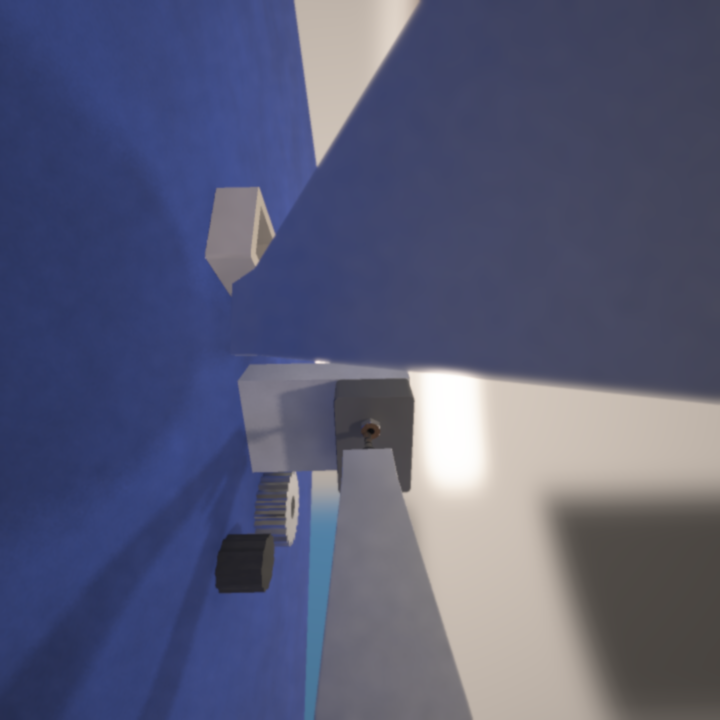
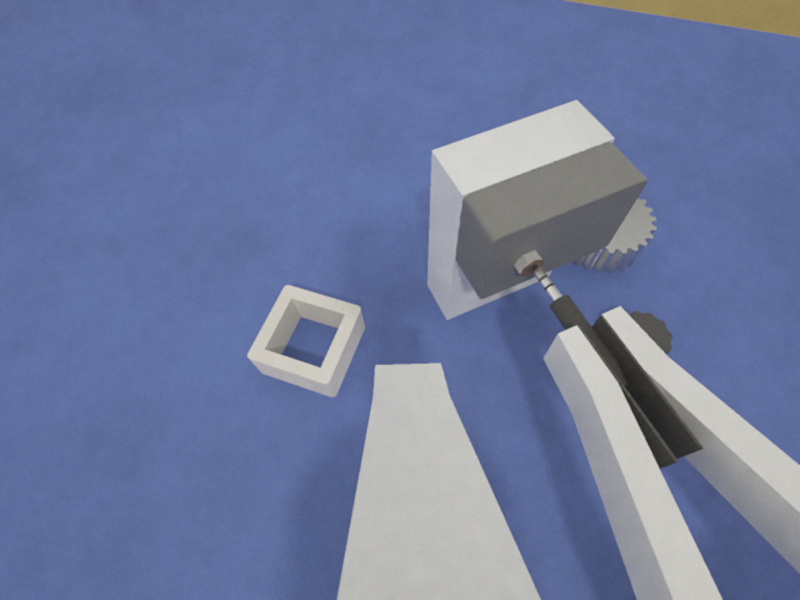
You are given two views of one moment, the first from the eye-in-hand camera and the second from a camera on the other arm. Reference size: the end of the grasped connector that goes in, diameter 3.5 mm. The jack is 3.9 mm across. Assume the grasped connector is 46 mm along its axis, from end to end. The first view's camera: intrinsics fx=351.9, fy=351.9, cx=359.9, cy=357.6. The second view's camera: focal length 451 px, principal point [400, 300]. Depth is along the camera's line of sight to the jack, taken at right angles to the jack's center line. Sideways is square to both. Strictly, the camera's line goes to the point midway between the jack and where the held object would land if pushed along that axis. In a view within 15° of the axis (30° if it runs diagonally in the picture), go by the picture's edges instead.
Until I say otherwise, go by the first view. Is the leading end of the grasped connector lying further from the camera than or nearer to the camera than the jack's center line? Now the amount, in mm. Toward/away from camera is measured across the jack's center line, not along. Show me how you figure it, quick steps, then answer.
The first view: tip at [367, 435], jack at [370, 431]
The second view: tip at [536, 268], jack at [532, 268]
Let g be the gap along the axis, d the offset away from the first view's camera, and s the offset to the right in the first view
s ≈ -1.5 mm
In the first view it looks 1.6 mm out along the axis: 0.55 g + 0.83 d + 0.01 s = 1.6
In the second view it looks 1.0 mm out along the axis: 0.93 g + 0.17 d - 0.34 s = 1.0
Solving: g = 0.2 mm, d = 1.8 mm
=> Further, 1.8 mm
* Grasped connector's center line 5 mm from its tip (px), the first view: [368, 441]
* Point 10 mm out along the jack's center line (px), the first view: [371, 444]
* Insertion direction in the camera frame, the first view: [-0.01, -0.37, 0.93]
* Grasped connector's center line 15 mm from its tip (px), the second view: [560, 303]
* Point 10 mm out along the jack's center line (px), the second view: [548, 291]
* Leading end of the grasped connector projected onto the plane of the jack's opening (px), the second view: [536, 268]
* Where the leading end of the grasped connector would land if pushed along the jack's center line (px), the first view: [367, 434]
